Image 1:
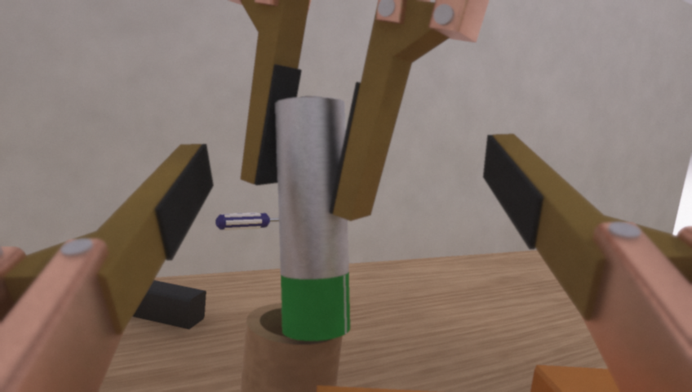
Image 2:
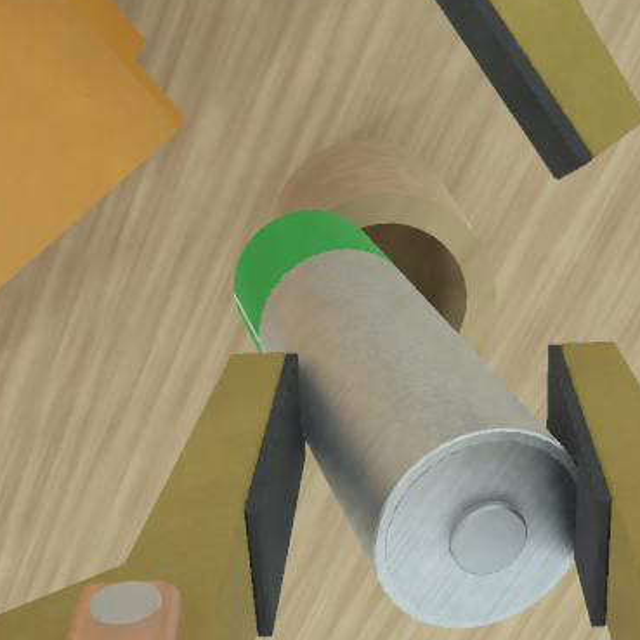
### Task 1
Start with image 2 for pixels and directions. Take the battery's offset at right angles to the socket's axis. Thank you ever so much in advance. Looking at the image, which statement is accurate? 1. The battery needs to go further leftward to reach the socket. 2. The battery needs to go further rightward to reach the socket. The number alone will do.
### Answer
2
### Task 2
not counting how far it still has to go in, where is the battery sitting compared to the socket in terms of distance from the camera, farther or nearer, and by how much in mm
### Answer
nearer, 6.4 mm
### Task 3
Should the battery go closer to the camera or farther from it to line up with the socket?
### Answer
Farther
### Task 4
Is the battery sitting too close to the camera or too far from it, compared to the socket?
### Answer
Too close
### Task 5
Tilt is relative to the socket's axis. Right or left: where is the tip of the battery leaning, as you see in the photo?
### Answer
left
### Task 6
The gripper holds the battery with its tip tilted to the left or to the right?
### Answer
The tip is tilted to the left.
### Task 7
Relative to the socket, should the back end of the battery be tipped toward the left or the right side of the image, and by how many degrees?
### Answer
Toward the left side, 10 degrees
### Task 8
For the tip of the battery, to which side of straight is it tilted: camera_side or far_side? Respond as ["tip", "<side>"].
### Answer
["tip", "camera_side"]
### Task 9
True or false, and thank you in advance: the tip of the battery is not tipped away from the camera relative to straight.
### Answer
True
